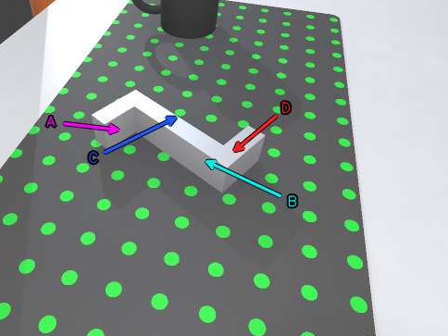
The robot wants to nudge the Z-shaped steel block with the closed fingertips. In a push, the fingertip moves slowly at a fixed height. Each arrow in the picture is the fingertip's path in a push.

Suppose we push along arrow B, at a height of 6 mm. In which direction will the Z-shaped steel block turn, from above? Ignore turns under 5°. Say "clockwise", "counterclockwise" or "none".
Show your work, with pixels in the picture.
The push goes from (280, 195) to (207, 161).
In the picture, it goes mostly left.
The center of mass is at (176, 138). Projected to the push's height, it's at (175, 145).
The push's line passes through the center of mass.
Pushing left, through the center of mass, slides it with almost no turn.
Answer: none
